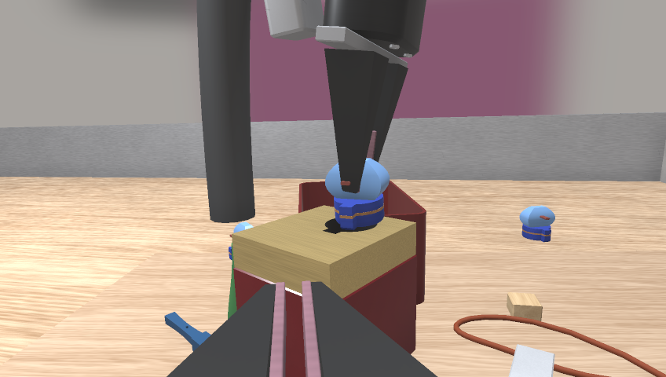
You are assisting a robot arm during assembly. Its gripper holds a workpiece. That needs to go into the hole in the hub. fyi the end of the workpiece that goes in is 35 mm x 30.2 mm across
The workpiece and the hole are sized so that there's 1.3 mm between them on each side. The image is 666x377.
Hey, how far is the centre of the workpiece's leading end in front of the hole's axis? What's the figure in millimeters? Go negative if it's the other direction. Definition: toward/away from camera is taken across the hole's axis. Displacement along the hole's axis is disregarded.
1.0
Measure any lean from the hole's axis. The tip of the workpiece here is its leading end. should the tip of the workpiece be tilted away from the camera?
no
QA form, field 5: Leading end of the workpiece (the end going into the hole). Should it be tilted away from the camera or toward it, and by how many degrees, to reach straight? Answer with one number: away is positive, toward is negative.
-4°
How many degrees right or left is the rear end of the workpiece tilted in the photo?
3° left.
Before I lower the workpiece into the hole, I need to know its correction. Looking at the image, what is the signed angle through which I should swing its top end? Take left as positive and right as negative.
-3°
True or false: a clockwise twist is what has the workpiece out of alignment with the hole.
False
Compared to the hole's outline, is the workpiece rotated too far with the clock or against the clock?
against
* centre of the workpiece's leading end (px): [359, 218]
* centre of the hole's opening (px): [351, 223]
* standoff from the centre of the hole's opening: 3.5 mm
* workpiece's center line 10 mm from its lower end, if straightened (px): [359, 202]
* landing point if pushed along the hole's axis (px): [360, 224]
